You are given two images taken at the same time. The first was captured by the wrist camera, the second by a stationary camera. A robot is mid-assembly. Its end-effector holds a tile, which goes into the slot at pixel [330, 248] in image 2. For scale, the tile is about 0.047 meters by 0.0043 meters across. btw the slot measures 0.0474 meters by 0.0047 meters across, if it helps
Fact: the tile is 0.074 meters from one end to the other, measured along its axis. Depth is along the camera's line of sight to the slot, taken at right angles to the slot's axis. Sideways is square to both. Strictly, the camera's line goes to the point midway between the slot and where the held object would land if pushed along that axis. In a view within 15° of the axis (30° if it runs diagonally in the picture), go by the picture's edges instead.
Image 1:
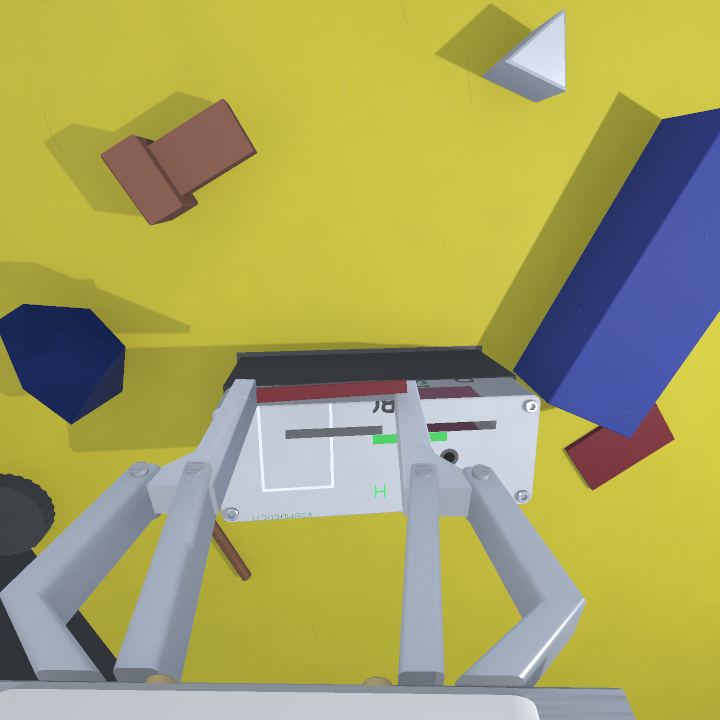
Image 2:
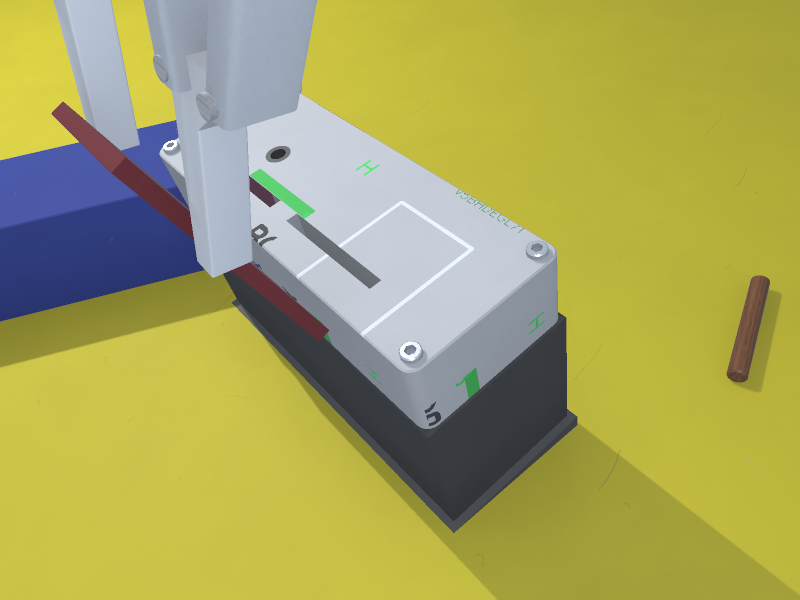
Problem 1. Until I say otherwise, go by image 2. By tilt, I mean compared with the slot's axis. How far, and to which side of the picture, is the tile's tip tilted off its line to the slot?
18° to the right
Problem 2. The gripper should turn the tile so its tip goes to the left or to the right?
So the tip goes to the left.
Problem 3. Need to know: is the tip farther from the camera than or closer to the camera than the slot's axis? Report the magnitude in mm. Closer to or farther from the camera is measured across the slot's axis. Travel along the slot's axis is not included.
closer, 18 mm
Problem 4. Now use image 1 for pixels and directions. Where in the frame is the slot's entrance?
(334, 432)
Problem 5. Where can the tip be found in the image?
(309, 388)
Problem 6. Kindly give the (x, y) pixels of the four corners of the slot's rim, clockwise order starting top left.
(284, 430), (382, 425), (382, 434), (285, 438)
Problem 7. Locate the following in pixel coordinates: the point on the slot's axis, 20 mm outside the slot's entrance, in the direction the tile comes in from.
(335, 450)
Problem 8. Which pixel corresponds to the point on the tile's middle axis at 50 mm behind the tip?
(324, 389)
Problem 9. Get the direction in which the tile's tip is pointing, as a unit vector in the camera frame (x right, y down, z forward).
[-0.21, 0.05, 0.98]
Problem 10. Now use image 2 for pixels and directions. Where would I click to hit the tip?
(284, 299)
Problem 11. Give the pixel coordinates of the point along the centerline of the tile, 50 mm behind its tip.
(163, 199)
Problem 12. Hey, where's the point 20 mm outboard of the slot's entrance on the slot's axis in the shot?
(313, 203)
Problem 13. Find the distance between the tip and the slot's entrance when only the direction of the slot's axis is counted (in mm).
5 mm
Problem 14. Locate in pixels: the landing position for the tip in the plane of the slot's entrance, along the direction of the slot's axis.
(288, 309)
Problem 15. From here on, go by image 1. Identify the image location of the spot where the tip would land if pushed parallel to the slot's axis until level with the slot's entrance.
(309, 385)
